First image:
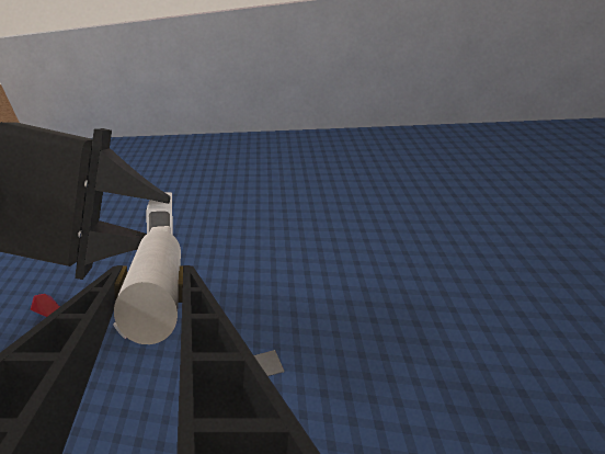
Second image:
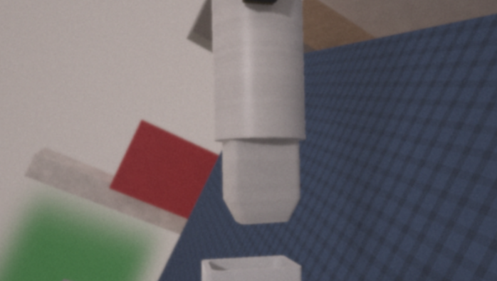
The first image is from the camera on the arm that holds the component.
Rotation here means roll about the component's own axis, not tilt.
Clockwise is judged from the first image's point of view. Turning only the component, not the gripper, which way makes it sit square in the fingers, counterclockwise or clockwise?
clockwise
